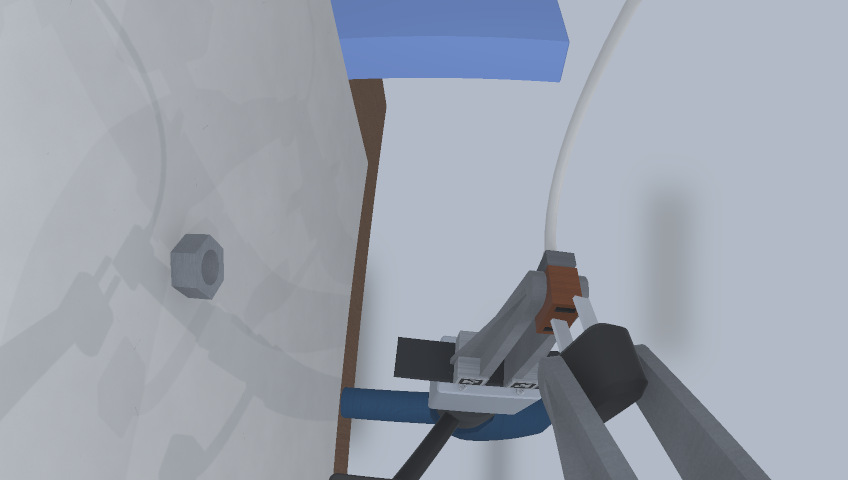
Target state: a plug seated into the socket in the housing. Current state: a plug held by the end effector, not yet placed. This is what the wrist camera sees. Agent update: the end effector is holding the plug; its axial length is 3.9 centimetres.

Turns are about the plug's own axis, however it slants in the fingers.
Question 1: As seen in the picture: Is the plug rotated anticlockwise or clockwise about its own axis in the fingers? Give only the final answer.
Clockwise

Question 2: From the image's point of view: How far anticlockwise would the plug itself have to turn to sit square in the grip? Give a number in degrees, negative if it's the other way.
24

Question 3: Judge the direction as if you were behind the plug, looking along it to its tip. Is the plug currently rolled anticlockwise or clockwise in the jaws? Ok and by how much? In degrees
24° clockwise

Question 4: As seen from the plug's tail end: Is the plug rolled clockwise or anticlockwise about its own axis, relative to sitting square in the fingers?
Clockwise
